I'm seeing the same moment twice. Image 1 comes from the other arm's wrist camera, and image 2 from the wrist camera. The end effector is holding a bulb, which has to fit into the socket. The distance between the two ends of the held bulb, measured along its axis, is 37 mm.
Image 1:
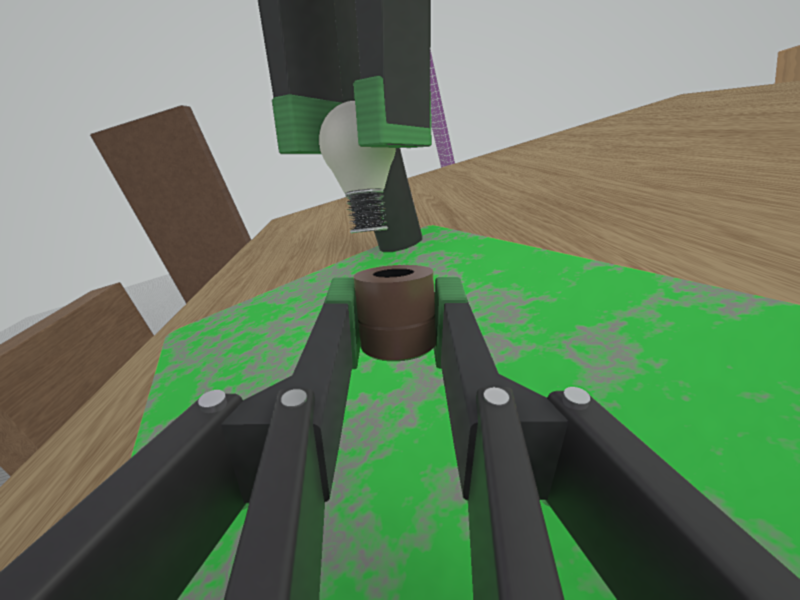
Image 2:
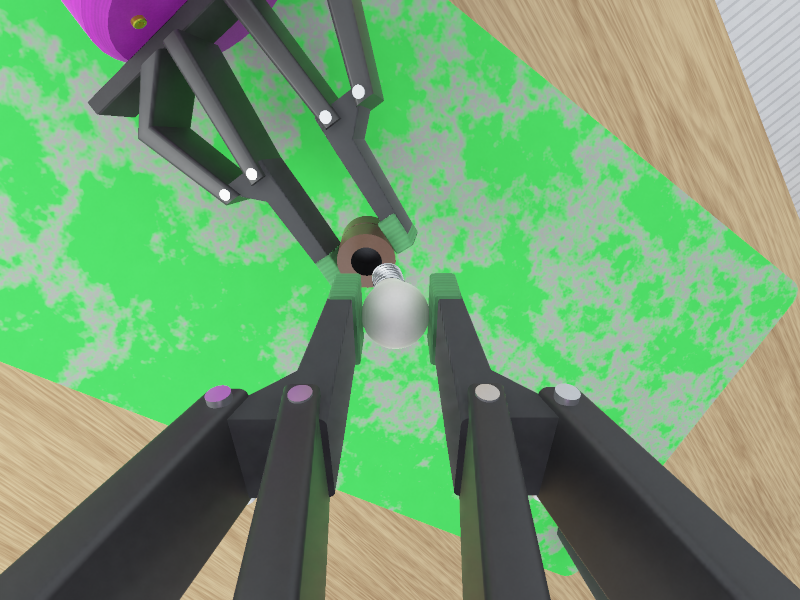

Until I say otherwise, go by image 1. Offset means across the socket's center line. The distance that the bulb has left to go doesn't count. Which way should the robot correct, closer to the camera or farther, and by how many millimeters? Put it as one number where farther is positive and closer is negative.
-5.2 mm
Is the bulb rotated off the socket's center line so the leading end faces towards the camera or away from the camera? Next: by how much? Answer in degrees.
towards, 6°
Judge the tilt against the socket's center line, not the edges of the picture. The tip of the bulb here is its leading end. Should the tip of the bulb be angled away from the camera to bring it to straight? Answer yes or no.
yes
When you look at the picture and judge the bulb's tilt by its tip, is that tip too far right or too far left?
The tip is too far right.
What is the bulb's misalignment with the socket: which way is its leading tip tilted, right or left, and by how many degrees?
Right, 2 degrees
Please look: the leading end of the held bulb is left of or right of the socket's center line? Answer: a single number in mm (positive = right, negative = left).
-6.4
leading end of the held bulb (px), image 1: (369, 231)
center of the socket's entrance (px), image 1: (393, 272)
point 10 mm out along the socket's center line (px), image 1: (391, 239)
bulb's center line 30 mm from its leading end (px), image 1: (356, 128)
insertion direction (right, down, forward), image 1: [0.06, 0.96, 0.27]
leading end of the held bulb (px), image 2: (387, 275)
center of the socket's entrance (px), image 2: (366, 261)
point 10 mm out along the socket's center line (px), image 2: (365, 272)
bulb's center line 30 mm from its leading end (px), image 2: (397, 322)
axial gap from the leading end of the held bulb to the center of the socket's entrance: 12.3 mm
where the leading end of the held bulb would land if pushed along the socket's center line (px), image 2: (386, 262)
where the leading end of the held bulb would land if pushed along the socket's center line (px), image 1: (372, 270)
